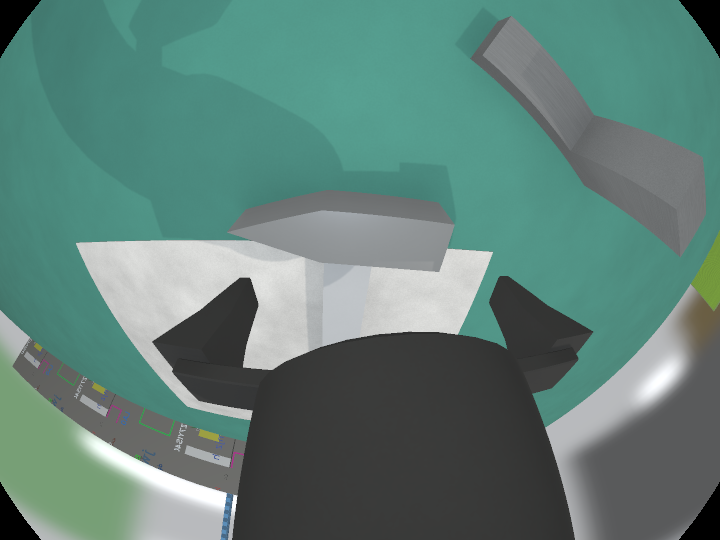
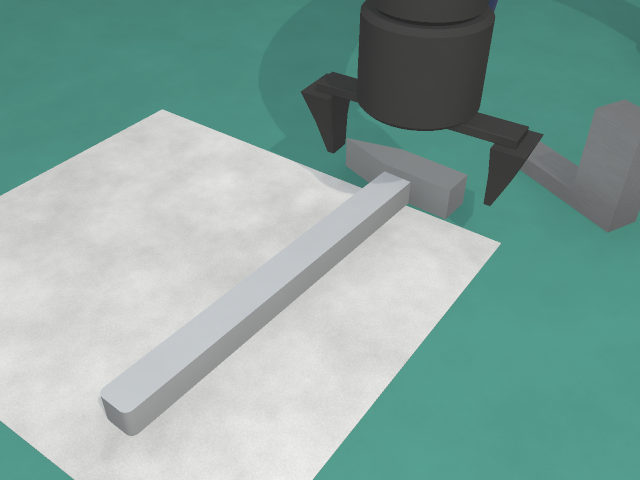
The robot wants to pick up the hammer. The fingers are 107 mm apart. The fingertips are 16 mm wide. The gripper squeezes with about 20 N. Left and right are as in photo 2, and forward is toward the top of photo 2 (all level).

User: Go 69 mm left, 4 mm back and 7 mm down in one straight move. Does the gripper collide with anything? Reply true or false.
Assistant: false
